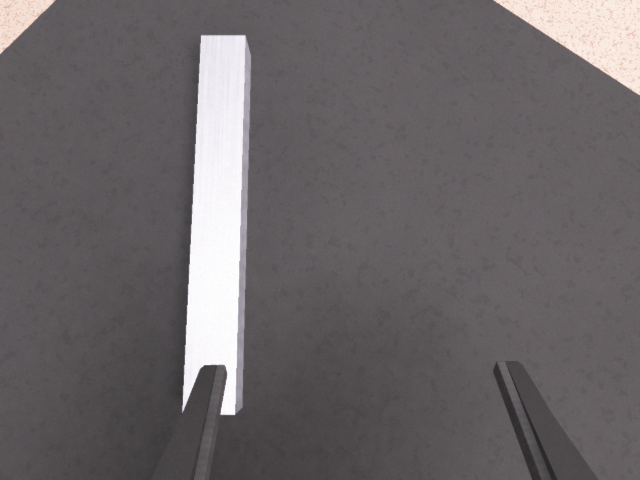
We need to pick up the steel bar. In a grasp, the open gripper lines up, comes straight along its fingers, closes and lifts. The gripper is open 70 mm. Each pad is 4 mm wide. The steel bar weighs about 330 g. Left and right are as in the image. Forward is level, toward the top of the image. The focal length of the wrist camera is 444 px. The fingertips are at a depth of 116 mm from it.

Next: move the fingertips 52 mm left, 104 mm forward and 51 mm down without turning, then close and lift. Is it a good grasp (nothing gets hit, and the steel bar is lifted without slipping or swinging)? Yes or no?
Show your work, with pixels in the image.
Open fingertips: [137, 101] and [304, 99]
Their height above the table: 11 mm
Way in: clear.
The fingers overlap it by 9 mm from their tips.
Width at the pads: 18 mm
Once gripped, the pads press on it head-on.
Weight: about 330 g
Center of mass: [220, 213]
The pads can hold that.
Answer: Yes

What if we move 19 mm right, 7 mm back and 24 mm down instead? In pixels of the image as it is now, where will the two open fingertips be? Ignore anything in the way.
[303, 386] and [528, 383]

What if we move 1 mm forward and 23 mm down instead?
[242, 360] and [466, 357]

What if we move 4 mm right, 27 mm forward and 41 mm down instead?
[263, 282] and [455, 280]

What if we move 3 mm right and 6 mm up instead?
[232, 370] and [512, 366]

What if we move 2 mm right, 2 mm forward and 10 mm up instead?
[227, 362] and [517, 358]

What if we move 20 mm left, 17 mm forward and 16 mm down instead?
[176, 305] and [404, 302]
